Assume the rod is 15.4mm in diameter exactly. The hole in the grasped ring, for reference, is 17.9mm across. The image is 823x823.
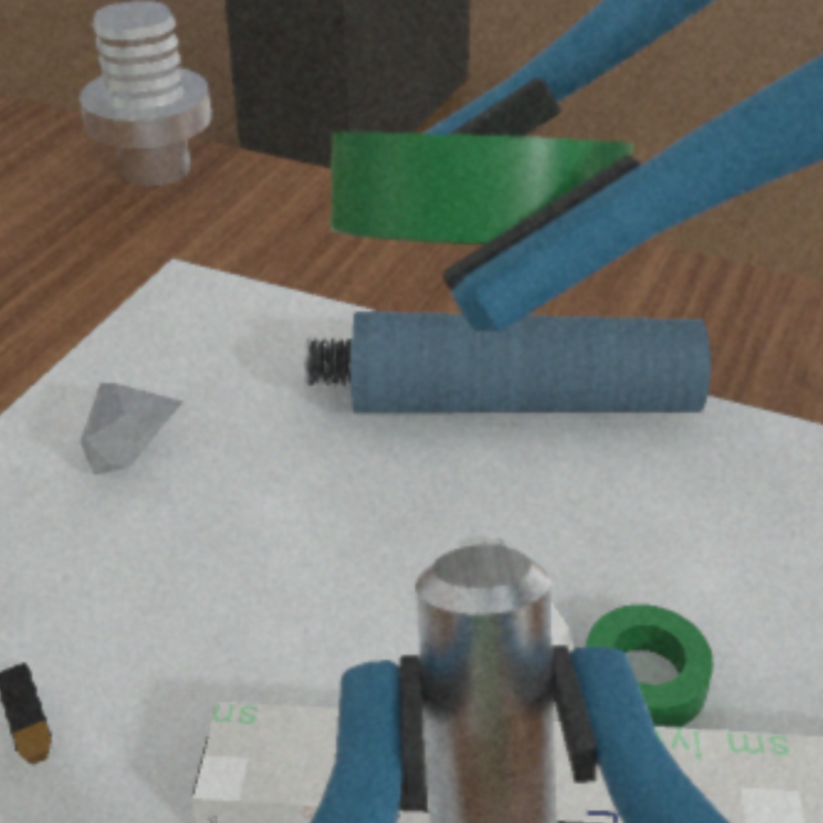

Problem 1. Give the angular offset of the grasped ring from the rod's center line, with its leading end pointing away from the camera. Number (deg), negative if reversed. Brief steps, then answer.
If it were straight, the grasped ring would be seen about 80° from end-on
It's seen about 86° from end-on
Its tail end leans 86 - 80 = 6° further from the camera, so its leading end points nearer to the camera
Answer: -6
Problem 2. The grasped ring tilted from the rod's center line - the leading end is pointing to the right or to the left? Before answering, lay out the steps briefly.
Leading end at [478, 233]
10 mm back along its center line: [482, 138]
If it were straight, that would be at [474, 138]
The difference has a component of 7.5 px to the right
At about 9.62 px/mm, that's 7.5 / 9.62 = 0.8 mm
Its tail end leans asin(0.8 / 10) = 5° that way, so its leading end points to the left
Answer: Left
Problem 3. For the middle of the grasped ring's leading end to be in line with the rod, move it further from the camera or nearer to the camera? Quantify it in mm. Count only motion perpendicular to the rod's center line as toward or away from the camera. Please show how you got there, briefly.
Leading end at [478, 233], rod at [481, 565]
Gap along the axis ≈ 38.3 mm
Pushed straight on, it lands at [492, 568]
Its miss has a component of 3.0 px nearer to the camera
Scale that way ≈ 3.86 px/mm
Offset = 3.0 / 3.86 = 0.8 mm
Answer: Further, 0.8 mm
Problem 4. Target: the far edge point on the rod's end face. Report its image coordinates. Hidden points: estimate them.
[481, 544]
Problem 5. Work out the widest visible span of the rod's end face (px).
99 px
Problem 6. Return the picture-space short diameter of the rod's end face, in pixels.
43 px
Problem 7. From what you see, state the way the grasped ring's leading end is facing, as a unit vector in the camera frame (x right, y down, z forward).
[-0.03, 0.99, 0.14]
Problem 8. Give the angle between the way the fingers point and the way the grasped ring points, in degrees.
56°
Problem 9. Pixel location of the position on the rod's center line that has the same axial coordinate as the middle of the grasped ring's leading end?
[467, 233]
